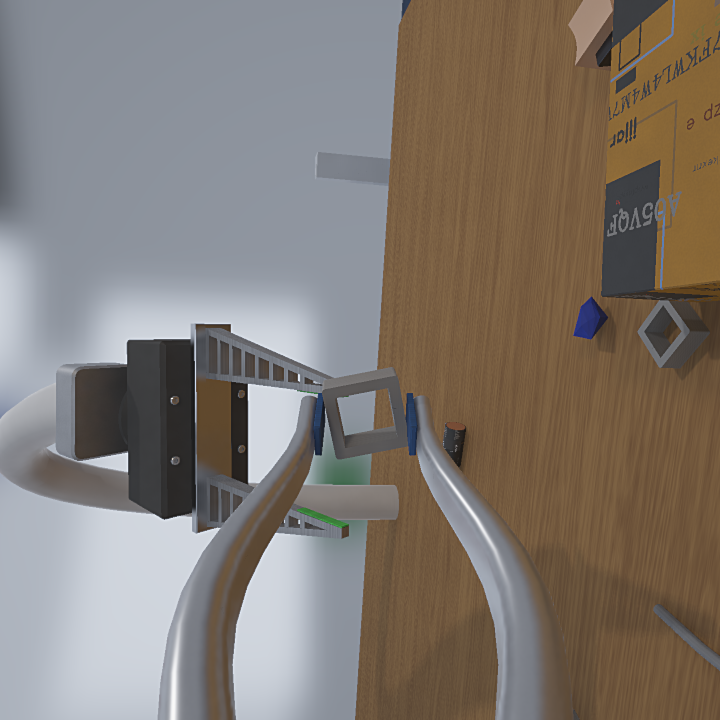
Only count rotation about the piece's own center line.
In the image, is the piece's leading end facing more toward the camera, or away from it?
away

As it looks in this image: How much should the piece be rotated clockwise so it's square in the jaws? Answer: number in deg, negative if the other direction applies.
11

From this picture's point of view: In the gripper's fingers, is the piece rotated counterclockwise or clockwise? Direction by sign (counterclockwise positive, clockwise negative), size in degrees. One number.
11

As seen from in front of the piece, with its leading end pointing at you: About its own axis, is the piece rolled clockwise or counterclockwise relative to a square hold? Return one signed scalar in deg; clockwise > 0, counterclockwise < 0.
11
